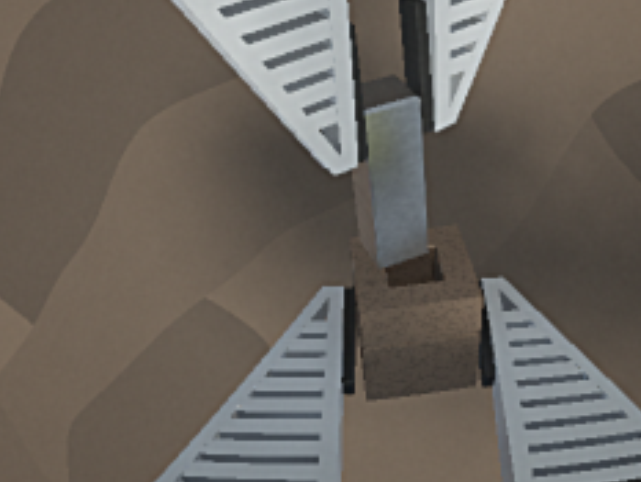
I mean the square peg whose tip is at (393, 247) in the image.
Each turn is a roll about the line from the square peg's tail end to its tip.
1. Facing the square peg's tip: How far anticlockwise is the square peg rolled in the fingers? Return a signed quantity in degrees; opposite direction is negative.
12

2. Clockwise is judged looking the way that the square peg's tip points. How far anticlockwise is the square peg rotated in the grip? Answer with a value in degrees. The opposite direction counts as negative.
-12
